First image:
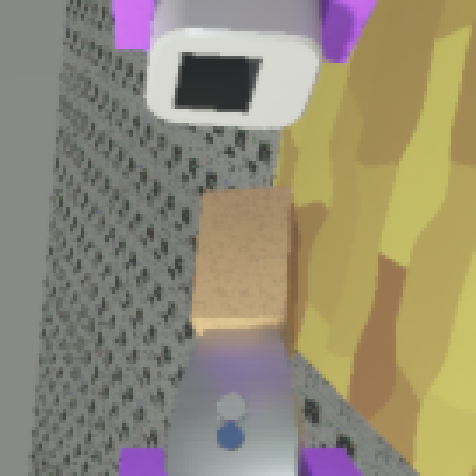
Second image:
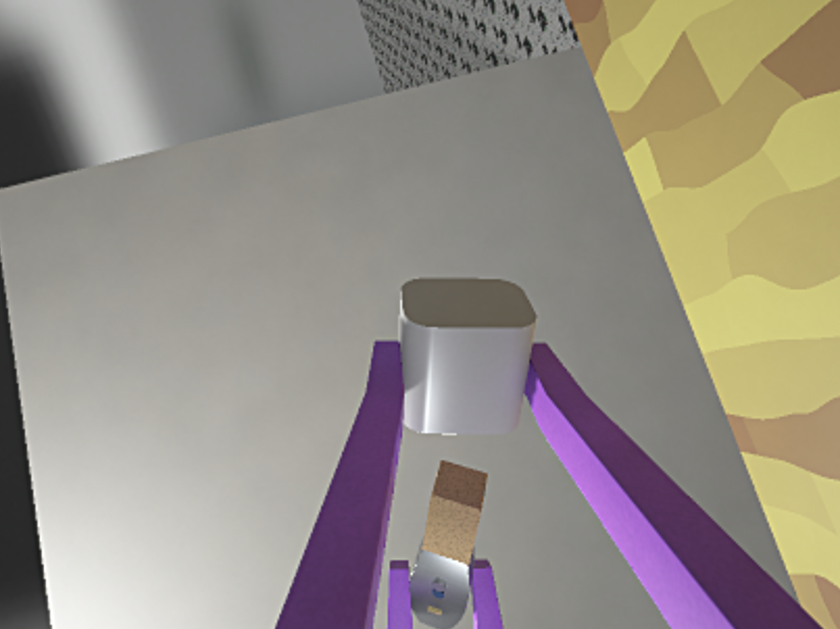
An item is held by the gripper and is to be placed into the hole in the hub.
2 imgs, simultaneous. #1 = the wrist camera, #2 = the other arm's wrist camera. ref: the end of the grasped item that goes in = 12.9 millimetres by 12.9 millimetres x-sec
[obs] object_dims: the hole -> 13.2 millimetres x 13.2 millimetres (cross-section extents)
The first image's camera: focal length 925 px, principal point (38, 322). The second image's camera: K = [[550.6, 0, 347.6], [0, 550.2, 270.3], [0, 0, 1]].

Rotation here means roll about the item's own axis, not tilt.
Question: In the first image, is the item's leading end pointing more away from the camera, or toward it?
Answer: Away
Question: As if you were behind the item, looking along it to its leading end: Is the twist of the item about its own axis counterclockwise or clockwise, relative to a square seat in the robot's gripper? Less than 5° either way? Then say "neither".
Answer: Counterclockwise
